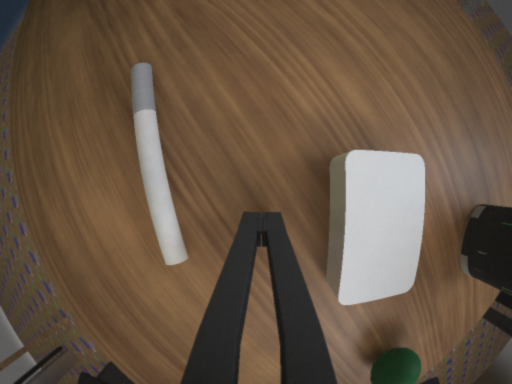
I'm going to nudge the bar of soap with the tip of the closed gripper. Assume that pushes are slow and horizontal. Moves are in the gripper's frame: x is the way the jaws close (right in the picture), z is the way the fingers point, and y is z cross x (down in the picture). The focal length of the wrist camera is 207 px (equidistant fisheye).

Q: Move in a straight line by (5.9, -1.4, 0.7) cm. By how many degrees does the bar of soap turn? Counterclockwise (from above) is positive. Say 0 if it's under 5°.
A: -11
